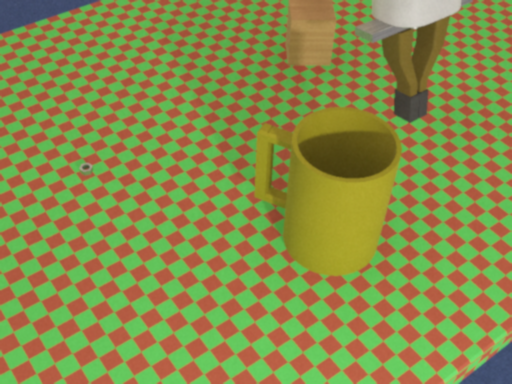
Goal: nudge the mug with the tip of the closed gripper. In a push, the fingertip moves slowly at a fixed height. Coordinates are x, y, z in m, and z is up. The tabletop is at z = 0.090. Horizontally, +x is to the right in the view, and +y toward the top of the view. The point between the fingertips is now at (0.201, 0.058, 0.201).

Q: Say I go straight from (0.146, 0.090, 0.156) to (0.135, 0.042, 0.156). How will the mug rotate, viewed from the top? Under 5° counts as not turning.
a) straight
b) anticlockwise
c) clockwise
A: b
